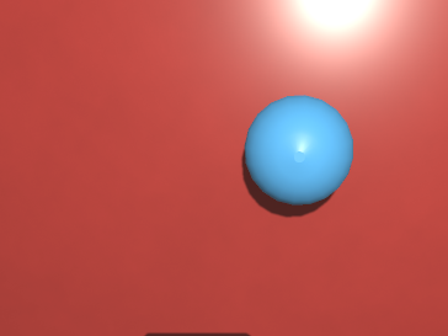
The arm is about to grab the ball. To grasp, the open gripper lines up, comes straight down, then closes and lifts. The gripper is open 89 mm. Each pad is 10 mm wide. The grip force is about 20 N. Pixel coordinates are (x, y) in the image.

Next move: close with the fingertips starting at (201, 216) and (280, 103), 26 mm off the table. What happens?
A finger hits the ball on the way in.
